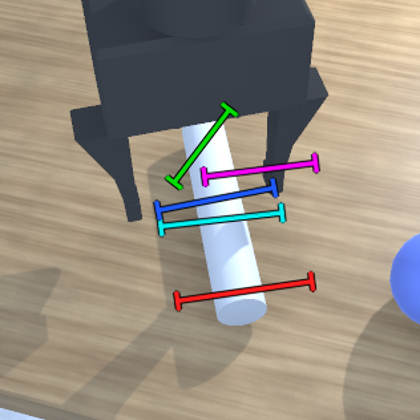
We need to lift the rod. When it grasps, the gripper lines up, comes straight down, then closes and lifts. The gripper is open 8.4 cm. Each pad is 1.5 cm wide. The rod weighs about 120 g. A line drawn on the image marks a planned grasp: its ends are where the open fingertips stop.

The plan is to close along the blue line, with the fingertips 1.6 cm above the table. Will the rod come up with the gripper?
Yes.
